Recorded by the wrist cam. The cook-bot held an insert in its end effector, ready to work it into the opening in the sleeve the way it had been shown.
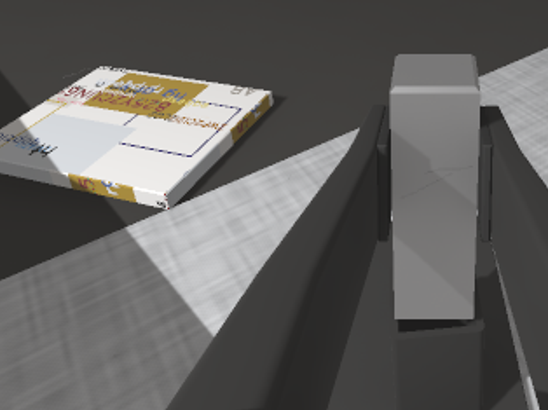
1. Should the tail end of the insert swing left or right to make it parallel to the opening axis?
Left
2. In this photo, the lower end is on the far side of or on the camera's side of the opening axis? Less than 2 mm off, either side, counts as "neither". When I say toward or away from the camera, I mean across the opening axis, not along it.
neither
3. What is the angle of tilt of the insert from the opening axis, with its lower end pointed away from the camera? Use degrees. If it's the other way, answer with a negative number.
-5
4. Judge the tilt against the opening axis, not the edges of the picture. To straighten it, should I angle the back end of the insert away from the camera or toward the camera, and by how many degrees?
Toward the camera, 5 degrees
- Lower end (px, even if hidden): [434, 293]
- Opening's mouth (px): [434, 296]
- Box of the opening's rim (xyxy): [395, 263, 476, 332]
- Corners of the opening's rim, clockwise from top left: [395, 270], [466, 263], [476, 325], [397, 332]
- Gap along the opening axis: 1 mm
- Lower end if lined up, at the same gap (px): [434, 293]
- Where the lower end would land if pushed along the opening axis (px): [434, 296]
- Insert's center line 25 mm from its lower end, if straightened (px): [432, 224]
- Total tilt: 5°
